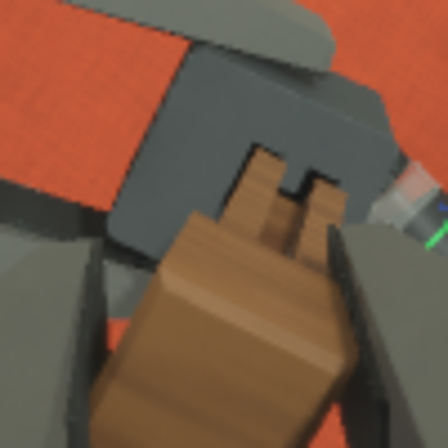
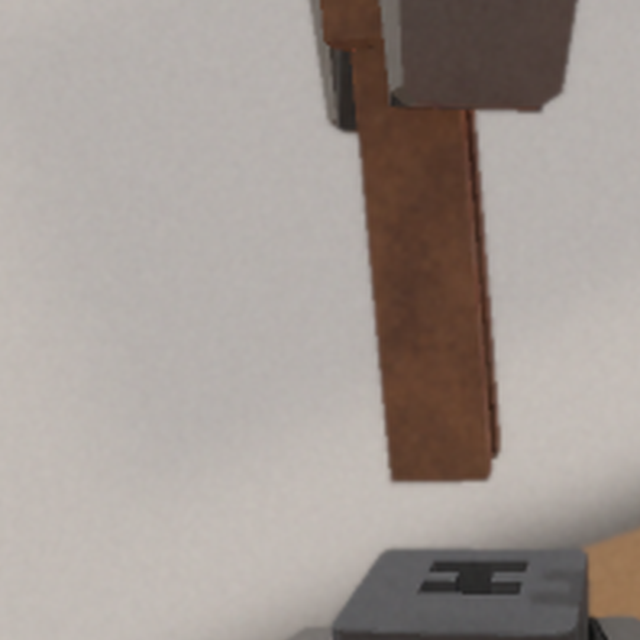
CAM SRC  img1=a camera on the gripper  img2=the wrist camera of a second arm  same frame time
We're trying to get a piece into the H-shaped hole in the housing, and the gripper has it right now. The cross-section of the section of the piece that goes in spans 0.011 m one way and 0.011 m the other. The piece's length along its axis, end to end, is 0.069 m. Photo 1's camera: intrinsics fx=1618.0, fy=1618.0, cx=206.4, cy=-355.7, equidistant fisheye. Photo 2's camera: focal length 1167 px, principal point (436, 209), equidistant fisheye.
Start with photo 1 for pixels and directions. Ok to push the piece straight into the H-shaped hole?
Not yet. Swing the piece's back end 4° right and 3° down in the image, pivoting on its leading end. Shift the piece 0.6 mm left and 2.5 mm down in the image. Then slide it straight in.
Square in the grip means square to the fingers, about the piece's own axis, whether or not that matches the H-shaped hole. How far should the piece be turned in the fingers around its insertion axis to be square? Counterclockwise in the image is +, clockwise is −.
30°
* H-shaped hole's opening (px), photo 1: (275, 203)
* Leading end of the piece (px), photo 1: (279, 213)
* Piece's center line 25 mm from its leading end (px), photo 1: (260, 266)
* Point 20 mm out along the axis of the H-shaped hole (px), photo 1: (274, 251)
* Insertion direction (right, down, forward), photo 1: [0.05, 0.08, 1.00]
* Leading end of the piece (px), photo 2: (447, 466)
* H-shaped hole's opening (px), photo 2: (474, 576)
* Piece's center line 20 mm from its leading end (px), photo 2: (433, 295)
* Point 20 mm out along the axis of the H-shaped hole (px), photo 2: (468, 410)
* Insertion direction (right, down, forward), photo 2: [0.04, 1.00, 0.03]
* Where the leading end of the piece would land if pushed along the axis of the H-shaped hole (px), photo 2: (452, 578)
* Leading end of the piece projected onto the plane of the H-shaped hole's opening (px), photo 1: (280, 183)
